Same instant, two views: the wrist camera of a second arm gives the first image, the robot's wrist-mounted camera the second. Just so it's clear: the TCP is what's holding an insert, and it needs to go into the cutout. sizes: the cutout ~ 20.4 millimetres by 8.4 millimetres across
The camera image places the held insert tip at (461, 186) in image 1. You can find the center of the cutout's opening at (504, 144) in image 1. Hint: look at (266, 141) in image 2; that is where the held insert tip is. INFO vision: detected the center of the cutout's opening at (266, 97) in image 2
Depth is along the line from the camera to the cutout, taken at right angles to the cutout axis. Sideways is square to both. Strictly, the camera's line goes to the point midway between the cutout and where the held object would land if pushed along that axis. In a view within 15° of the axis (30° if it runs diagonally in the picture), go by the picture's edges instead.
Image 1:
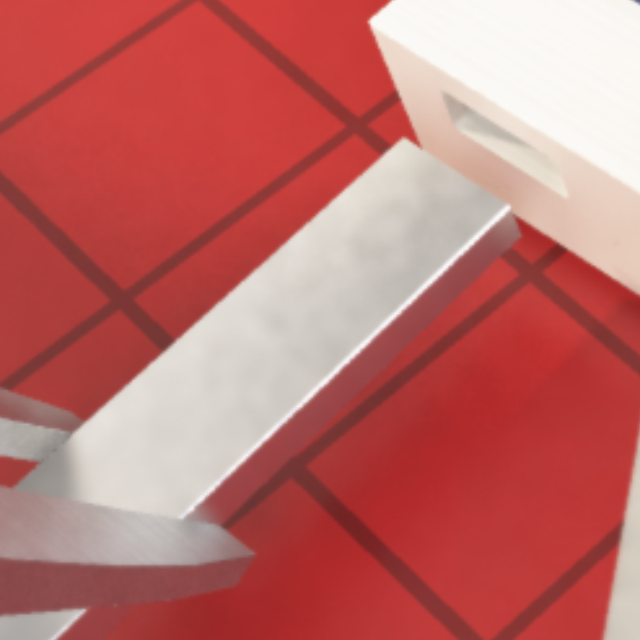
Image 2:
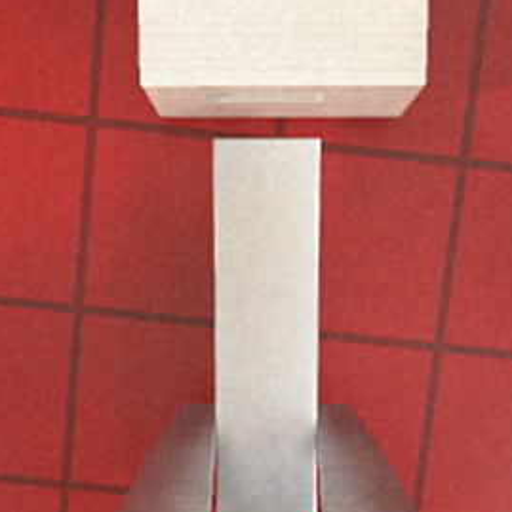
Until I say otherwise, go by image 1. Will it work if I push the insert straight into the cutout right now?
Yes. It's lined up and straight, so push it straight in.
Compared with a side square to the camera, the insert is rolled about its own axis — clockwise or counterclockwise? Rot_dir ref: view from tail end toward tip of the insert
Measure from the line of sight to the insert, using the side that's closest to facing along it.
Counterclockwise
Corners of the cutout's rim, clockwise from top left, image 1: (438, 87), (556, 161), (570, 200), (454, 127)
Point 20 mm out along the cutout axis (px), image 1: (386, 253)
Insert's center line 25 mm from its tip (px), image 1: (308, 329)
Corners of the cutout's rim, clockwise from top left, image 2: (207, 92), (325, 92), (322, 102), (210, 102)
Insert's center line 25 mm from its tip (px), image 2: (266, 283)
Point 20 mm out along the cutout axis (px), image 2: (266, 213)
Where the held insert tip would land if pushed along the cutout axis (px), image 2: (266, 98)
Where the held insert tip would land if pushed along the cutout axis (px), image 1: (505, 146)
